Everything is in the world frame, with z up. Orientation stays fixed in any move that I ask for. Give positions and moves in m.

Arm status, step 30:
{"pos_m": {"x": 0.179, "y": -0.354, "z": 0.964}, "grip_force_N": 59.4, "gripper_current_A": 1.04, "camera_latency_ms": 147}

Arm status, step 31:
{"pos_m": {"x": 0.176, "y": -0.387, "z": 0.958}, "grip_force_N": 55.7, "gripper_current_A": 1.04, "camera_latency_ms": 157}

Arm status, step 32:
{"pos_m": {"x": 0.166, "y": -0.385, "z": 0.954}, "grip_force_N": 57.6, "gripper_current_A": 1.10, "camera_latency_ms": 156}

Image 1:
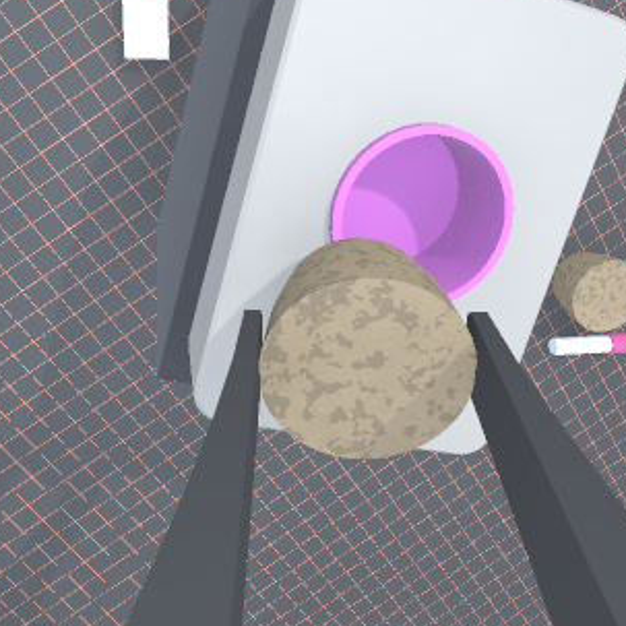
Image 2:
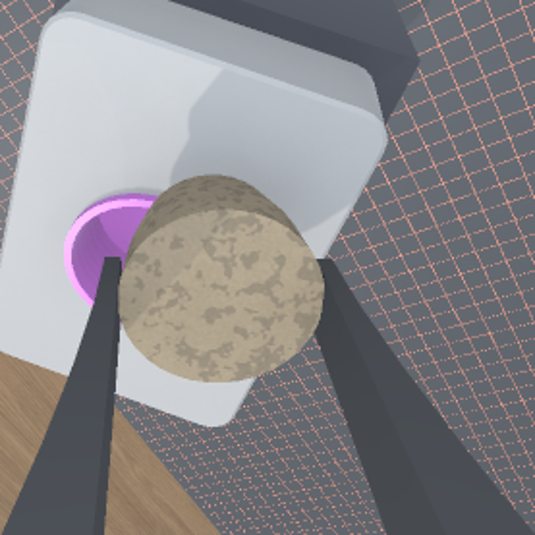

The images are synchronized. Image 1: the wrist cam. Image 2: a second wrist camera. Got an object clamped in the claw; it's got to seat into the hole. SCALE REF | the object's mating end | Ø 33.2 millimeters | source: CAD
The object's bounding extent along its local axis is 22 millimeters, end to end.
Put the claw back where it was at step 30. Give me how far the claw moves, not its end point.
{"x": 0.013, "y": 0.031, "z": 0.010}
